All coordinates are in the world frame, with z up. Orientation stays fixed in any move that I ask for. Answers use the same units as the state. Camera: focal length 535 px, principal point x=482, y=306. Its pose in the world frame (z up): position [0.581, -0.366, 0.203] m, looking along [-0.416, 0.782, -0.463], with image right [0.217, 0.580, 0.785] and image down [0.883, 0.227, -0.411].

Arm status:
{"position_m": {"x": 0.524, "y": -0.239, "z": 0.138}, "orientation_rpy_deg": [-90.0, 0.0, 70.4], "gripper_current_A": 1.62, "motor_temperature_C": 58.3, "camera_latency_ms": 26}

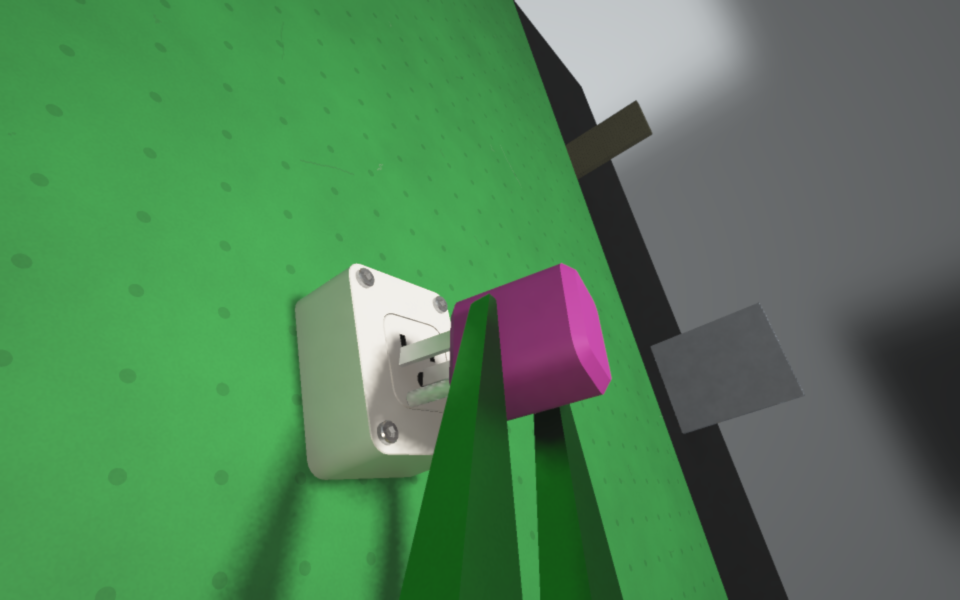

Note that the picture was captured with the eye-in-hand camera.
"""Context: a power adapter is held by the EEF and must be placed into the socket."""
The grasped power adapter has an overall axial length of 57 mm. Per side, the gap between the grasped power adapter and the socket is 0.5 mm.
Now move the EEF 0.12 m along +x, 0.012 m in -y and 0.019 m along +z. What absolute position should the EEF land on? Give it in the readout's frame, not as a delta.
{"x": 0.644, "y": -0.251, "z": 0.157}

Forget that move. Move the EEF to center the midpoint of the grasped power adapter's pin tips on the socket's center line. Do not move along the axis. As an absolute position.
{"x": 0.516, "y": -0.231, "z": 0.138}
